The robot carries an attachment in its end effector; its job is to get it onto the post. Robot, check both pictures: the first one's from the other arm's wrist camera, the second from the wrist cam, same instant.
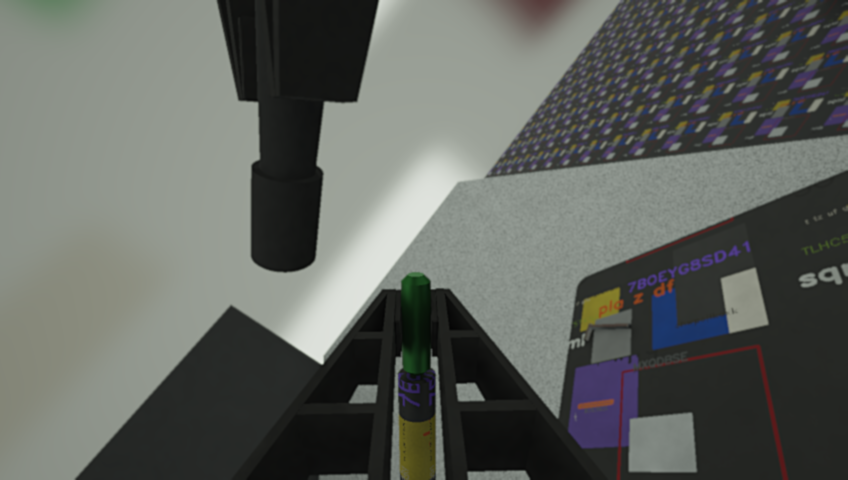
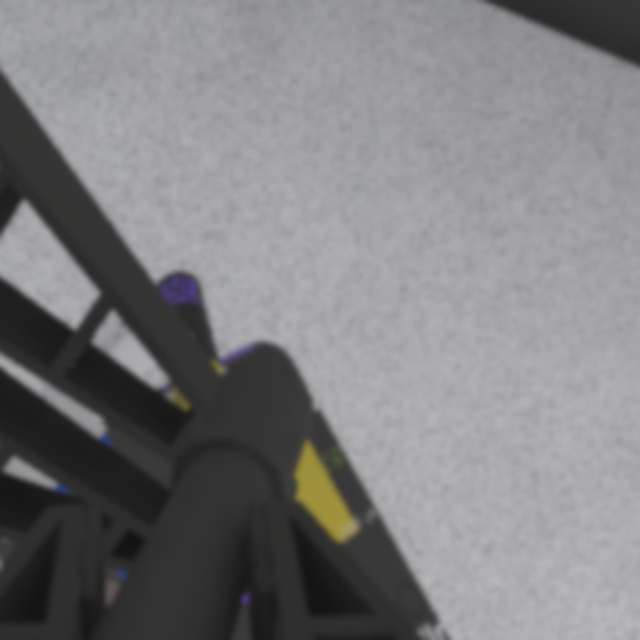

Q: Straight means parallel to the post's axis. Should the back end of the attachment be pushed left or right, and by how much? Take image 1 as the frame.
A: Left, 8.9°

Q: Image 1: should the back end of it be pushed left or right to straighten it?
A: left

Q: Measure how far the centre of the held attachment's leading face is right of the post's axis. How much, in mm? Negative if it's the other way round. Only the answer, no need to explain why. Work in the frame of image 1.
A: -31.4

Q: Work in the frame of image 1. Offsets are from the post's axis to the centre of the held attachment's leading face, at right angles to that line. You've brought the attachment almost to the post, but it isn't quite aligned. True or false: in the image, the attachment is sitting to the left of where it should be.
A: True

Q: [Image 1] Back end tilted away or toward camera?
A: toward

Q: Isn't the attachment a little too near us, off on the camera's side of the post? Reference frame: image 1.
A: Yes

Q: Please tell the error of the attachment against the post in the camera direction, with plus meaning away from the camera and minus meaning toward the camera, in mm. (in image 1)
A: -13.2 mm
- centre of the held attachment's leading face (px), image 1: (284, 255)
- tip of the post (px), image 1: (415, 274)
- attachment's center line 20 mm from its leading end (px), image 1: (288, 171)
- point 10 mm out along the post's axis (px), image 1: (415, 237)
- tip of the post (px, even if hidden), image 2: (237, 567)
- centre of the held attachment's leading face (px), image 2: (263, 405)
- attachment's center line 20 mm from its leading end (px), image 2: (228, 487)
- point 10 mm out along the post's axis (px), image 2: (246, 609)
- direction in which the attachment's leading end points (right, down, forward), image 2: [0.25, -0.45, 0.86]
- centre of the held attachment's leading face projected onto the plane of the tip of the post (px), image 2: (252, 370)
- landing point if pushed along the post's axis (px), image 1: (287, 297)
